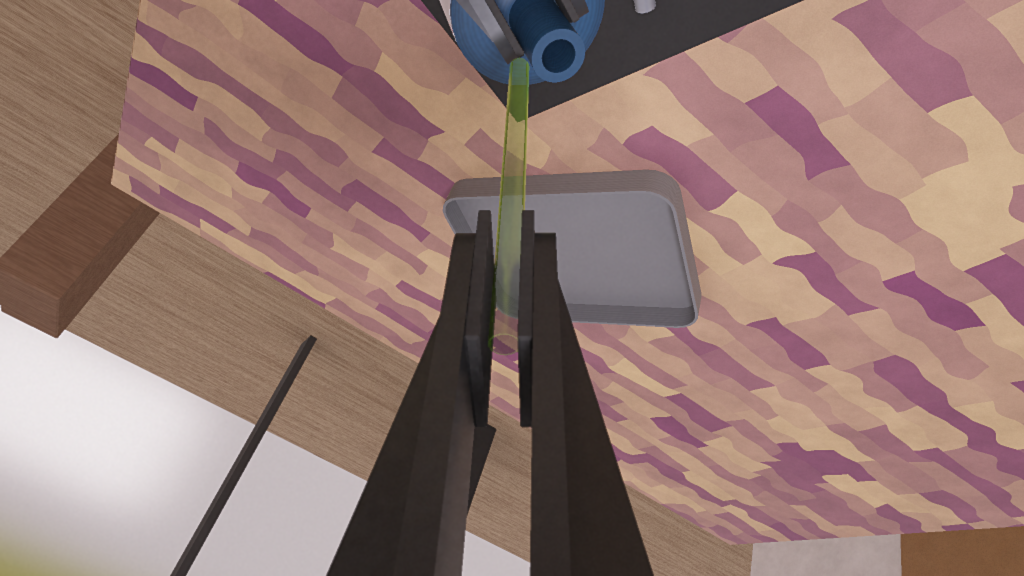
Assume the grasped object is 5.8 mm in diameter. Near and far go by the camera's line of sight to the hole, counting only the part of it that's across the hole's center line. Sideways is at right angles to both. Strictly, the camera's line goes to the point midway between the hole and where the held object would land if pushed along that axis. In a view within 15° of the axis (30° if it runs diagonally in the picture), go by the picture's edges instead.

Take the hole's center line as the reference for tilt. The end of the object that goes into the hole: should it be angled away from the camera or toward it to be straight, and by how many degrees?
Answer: Toward the camera, 8°

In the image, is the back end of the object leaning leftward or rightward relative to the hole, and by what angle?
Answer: Leftward, 13°

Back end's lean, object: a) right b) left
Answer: b

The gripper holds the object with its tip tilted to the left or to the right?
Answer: The tip is tilted to the right.

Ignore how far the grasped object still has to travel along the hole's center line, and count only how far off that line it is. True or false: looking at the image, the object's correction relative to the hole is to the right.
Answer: True

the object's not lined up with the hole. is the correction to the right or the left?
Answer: to the right
